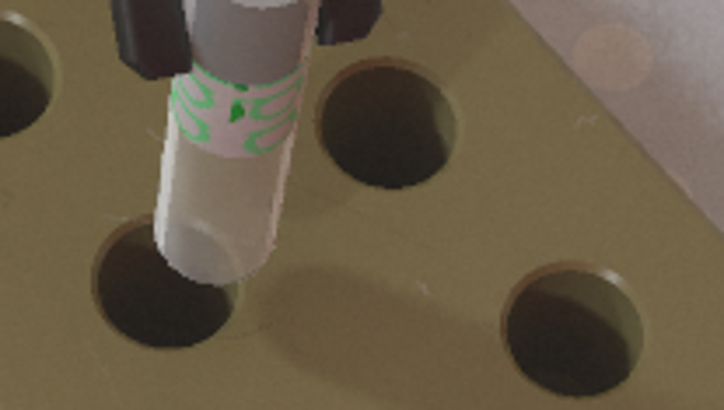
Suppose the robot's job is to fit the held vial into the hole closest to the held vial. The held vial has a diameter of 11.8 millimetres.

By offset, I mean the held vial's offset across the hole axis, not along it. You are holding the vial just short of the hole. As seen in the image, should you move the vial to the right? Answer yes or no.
No
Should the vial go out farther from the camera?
No
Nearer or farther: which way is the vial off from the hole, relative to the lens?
Farther
